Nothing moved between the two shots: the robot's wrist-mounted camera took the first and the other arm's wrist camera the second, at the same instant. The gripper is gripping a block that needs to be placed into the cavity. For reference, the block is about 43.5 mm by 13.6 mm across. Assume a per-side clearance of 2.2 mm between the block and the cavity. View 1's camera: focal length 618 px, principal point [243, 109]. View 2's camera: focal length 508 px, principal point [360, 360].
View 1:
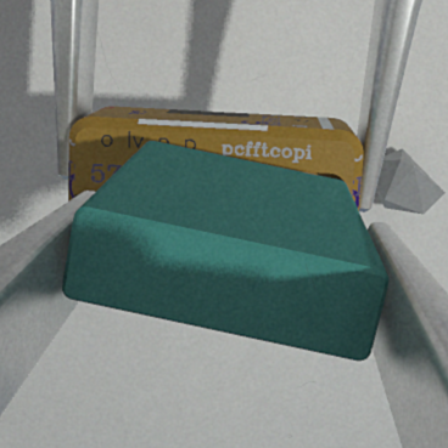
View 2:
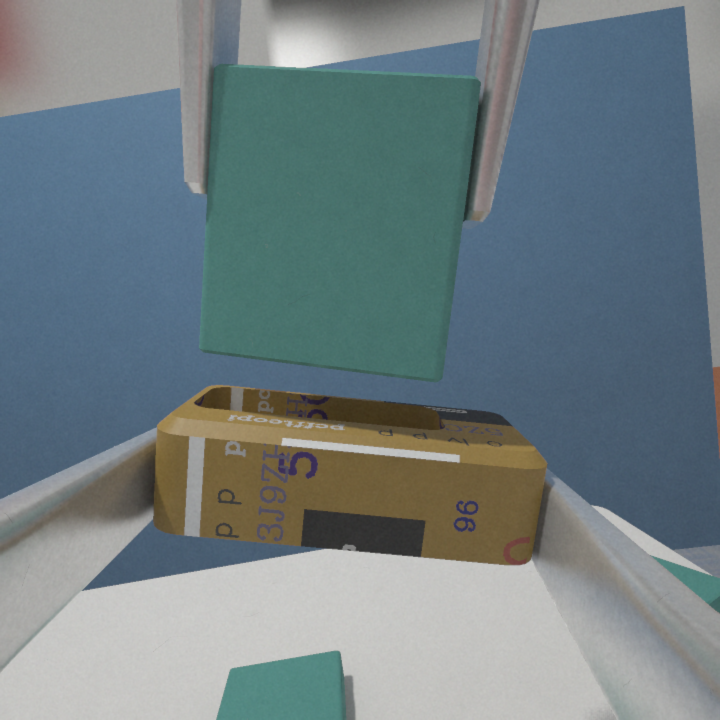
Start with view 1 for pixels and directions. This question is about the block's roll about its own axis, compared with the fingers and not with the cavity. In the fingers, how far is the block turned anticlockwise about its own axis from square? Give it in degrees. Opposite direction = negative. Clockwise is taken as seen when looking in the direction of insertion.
-6
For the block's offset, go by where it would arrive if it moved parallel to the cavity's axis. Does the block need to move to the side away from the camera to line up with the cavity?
Yes
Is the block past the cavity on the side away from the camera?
No
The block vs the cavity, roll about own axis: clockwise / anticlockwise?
Clockwise
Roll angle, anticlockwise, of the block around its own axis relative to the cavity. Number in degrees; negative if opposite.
-9
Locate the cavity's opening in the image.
[240, 206]
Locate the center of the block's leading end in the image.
[240, 190]
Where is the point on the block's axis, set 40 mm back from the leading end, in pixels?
[227, 263]
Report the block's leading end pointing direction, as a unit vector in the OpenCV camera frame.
[0.05, -0.14, 0.99]
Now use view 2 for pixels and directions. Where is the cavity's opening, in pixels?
[322, 406]
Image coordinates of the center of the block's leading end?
[323, 361]
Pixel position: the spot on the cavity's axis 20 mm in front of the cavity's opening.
[331, 307]
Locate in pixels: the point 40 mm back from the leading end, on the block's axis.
[344, 133]
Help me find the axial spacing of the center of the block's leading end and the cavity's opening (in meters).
0.0103 m
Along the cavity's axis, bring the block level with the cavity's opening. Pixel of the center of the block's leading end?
[318, 415]
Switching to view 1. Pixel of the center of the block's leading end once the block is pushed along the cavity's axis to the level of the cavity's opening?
[242, 178]
